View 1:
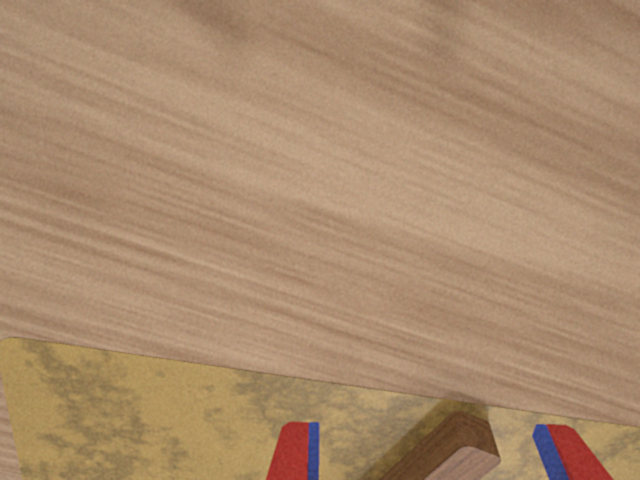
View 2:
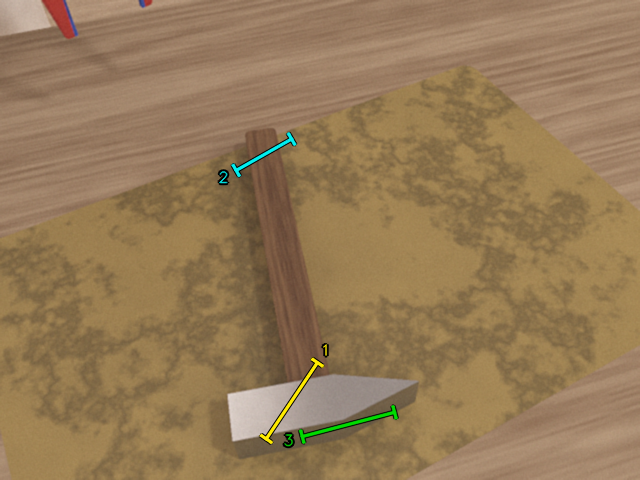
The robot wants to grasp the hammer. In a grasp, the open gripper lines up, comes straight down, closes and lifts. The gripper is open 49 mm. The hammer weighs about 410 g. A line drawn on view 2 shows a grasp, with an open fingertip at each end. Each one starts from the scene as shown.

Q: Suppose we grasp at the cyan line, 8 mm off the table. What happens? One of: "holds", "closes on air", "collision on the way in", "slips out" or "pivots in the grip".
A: pivots in the grip

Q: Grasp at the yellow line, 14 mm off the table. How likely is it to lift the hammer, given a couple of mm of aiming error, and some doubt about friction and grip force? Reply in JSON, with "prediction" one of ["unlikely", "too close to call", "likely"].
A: {"prediction": "unlikely"}
